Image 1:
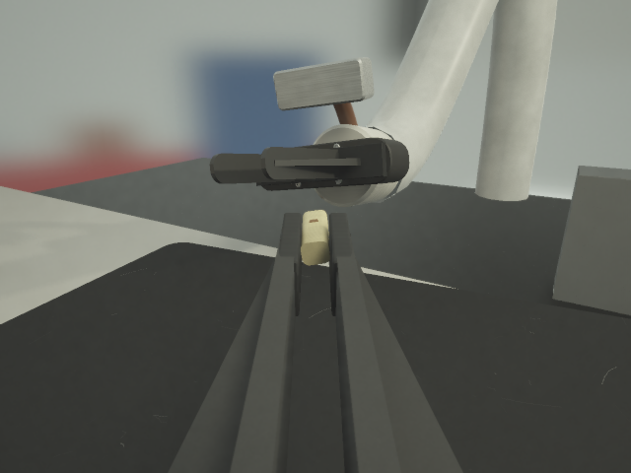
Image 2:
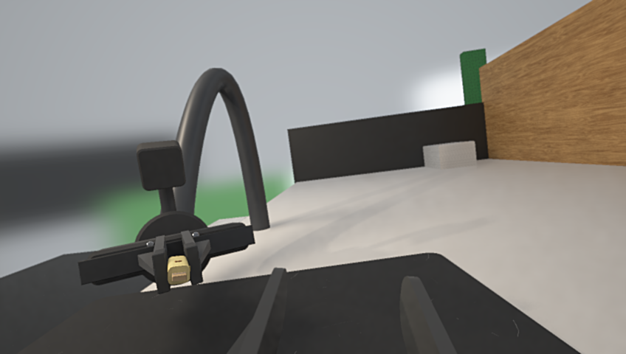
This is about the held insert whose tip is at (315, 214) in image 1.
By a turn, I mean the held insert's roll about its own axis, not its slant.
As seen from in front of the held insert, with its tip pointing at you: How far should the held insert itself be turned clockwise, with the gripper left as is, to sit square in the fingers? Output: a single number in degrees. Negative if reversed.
-8
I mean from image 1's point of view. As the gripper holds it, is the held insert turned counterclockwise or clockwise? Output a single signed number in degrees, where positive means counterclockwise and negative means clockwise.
8
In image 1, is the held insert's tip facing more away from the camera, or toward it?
away
